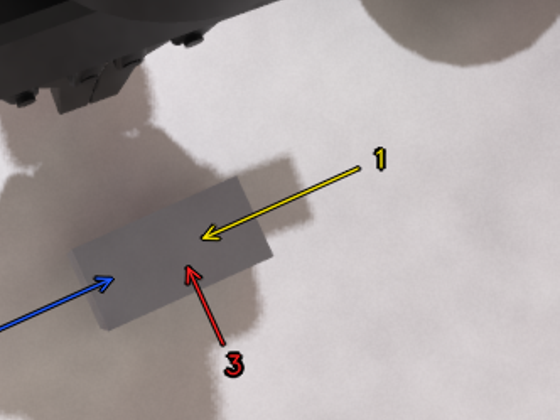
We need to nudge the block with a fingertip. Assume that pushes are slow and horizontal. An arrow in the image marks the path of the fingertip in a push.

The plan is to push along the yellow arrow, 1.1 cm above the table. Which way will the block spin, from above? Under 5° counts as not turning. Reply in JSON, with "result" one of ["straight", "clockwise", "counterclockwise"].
{"result": "straight"}
